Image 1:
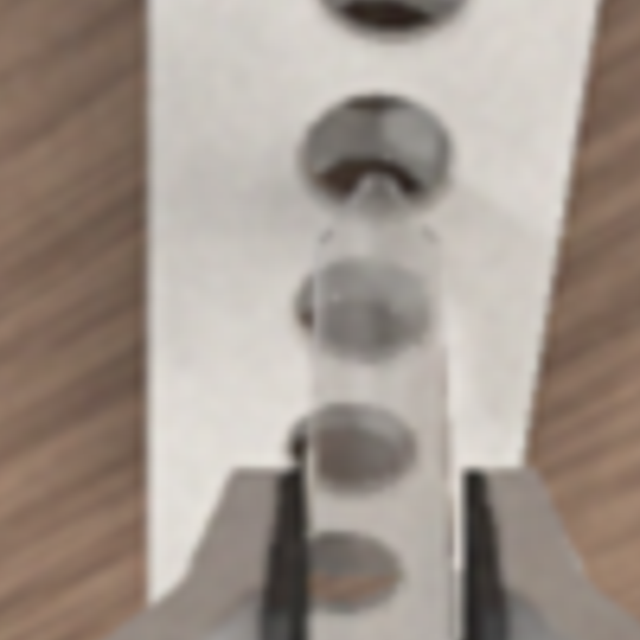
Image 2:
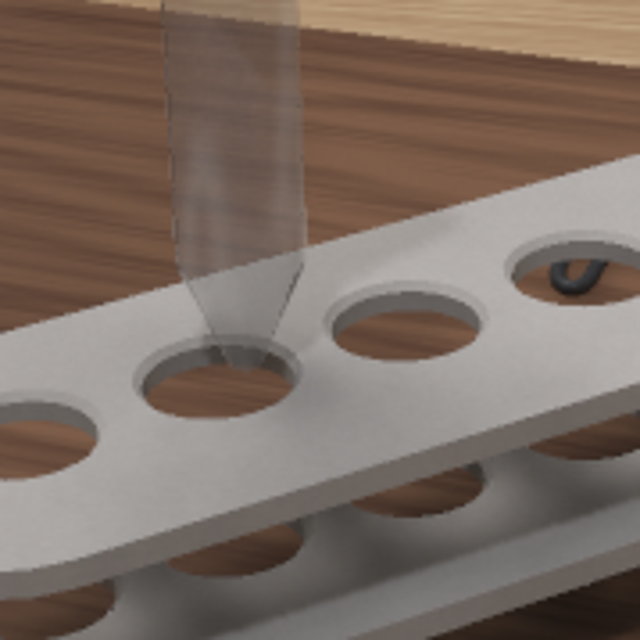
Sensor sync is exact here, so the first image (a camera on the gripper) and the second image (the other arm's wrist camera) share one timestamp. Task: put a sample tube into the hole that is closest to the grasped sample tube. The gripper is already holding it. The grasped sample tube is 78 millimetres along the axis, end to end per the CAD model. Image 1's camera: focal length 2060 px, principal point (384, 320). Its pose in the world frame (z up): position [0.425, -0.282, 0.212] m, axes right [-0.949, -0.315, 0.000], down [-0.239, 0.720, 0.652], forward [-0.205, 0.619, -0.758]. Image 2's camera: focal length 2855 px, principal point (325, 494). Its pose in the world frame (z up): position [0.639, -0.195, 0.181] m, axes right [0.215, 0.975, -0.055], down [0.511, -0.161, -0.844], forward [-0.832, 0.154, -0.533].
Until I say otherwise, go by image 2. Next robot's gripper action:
Move the sample tube 0.003 m to the left and 0.002 m nearer to the camera. Then push it straight in.
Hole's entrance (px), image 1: (377, 160)
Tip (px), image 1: (377, 187)
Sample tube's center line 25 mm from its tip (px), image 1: (379, 347)
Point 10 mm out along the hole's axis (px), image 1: (377, 218)
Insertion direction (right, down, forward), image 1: [0.00, -0.65, 0.76]
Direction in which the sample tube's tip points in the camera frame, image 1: [-0.01, -0.68, 0.73]
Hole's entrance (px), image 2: (217, 375)
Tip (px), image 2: (245, 363)
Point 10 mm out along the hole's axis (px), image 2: (209, 289)
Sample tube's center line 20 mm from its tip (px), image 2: (237, 186)
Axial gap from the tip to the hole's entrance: 0.000 m
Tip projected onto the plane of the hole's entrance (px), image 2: (246, 365)
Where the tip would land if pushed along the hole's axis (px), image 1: (377, 186)
